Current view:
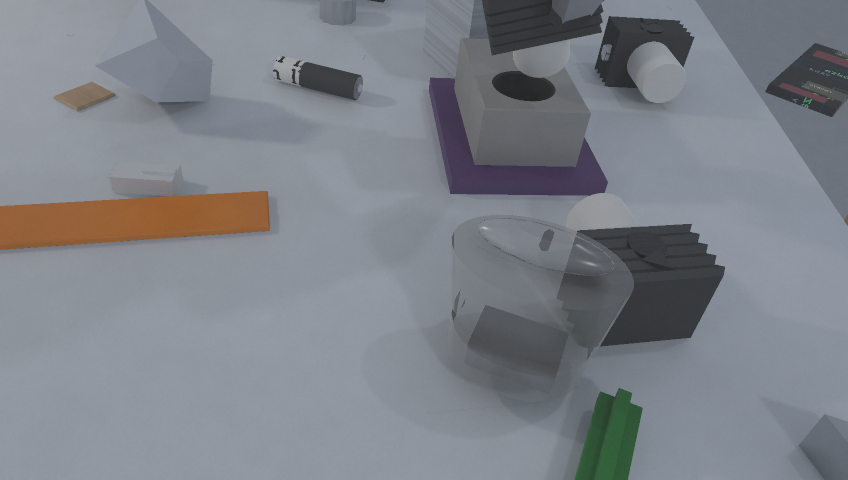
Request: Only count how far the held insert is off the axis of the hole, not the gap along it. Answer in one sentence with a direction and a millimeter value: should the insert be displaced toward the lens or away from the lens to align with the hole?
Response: It should be displaced 4 mm toward the lens.
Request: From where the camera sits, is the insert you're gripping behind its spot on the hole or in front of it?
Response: Behind
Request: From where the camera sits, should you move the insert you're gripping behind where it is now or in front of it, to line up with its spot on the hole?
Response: In front
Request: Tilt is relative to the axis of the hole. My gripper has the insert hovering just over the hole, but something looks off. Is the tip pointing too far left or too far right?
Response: Too far right.
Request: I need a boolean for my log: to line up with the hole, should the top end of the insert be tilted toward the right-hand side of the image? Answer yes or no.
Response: yes
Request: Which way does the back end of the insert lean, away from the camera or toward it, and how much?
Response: Toward the camera, 27.6 degrees.
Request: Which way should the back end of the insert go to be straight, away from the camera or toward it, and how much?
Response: Away from the camera, 27.6 degrees.
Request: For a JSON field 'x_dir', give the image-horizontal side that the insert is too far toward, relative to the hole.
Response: right
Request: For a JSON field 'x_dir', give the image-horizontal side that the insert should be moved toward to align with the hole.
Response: left
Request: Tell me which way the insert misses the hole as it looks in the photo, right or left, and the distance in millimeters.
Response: Right, 6 millimeters
